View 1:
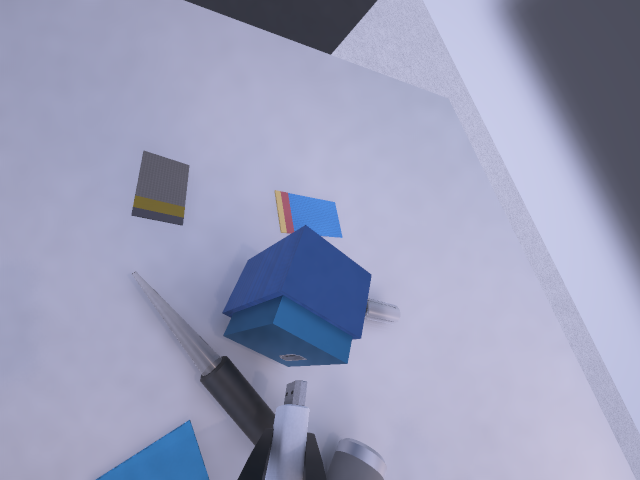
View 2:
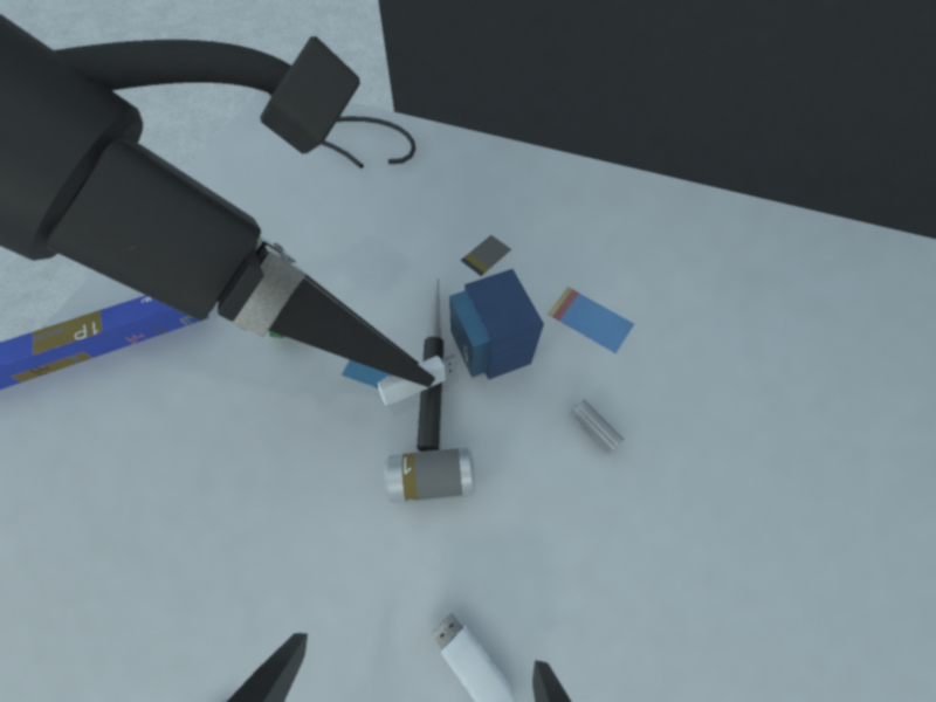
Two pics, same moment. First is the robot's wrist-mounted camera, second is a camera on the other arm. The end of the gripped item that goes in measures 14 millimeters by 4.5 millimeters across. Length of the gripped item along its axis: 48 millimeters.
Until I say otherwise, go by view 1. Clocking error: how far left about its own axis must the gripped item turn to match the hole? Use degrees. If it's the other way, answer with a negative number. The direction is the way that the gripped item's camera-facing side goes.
-15
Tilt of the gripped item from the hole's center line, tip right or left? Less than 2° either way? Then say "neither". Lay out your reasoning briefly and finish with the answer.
Tip at (295, 383)
20 mm back along its center line: (288, 440)
If it were straight, that would be at (280, 438)
The difference has a component of 8.1 px right
At about 2.61 px/mm, that's 8.1 / 2.61 = 3.1 mm
Its tail end leans asin(3.1 / 20) = 9° that way, so its tip points left
Answer: Left
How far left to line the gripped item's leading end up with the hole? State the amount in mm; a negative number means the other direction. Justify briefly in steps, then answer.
Tip at (295, 383), hole at (291, 357)
Gap along the axis ≈ 9.3 mm
Pushed straight in, it lands at (302, 360)
Its miss has a component of 11.1 px right
Scale that way ≈ 2.25 px/mm
Offset = 11.1 / 2.25 = 4.9 mm
Answer: 4.9
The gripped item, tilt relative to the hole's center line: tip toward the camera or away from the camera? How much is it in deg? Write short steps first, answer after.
If it were straight, the gripped item would be seen about 80° from end-on
It's seen about 79° from end-on
Its tail end leans 80 - 79 = 1° toward the camera, so its tip points away from the camera
Answer: Away, 1°
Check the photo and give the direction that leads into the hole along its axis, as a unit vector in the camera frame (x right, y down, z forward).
[0.24, -0.76, 0.60]
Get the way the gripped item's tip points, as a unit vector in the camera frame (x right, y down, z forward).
[0.09, -0.78, 0.62]
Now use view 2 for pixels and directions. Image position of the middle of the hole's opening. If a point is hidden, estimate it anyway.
(465, 353)
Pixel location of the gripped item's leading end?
(454, 362)
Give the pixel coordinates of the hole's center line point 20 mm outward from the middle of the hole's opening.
(435, 364)
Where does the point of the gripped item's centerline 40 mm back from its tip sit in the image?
(393, 388)
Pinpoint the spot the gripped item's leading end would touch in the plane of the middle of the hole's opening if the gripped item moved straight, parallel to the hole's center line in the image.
(468, 357)
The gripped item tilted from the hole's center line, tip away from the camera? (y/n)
Yes
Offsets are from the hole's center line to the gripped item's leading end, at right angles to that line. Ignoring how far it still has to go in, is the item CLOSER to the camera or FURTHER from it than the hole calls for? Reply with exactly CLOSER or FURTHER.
CLOSER
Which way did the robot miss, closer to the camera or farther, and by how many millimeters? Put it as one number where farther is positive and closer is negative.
-4.1 mm
